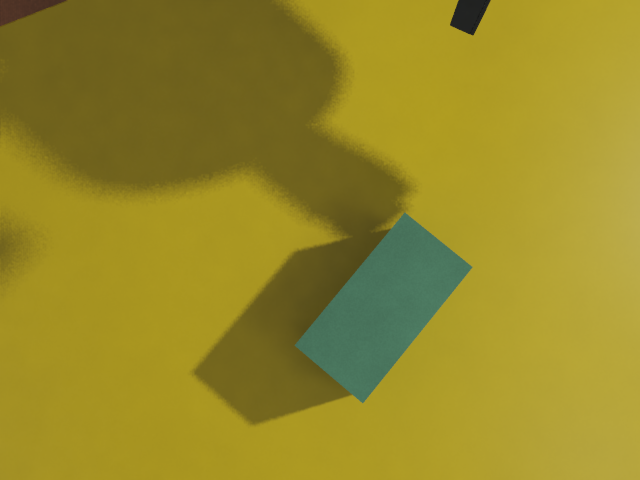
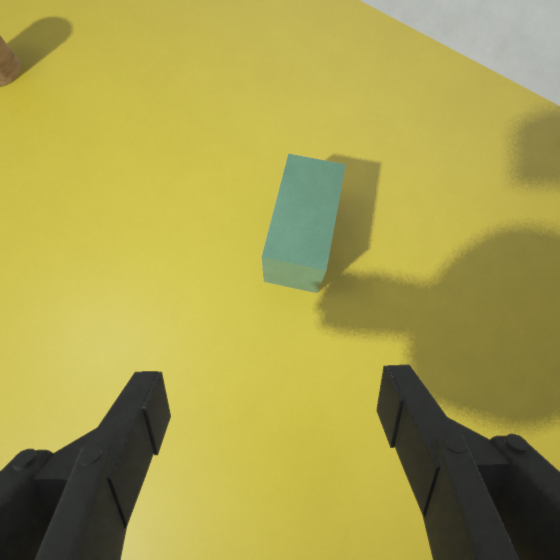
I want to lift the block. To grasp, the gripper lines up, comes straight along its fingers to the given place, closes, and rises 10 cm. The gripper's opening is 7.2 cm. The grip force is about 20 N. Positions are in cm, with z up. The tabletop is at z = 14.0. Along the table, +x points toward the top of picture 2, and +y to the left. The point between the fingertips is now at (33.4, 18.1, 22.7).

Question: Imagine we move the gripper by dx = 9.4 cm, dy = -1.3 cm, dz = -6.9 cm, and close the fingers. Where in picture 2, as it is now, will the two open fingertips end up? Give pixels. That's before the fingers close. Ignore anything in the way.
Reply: (238, 238) and (351, 236)

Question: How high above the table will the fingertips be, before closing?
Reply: 1.8 cm

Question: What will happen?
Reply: It's held firmly, and lifts cleanly.

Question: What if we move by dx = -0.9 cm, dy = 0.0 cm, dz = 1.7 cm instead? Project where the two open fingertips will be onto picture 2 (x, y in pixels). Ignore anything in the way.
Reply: (144, 427) and (400, 420)

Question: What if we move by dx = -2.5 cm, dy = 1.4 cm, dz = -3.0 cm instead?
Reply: (147, 461) and (328, 455)
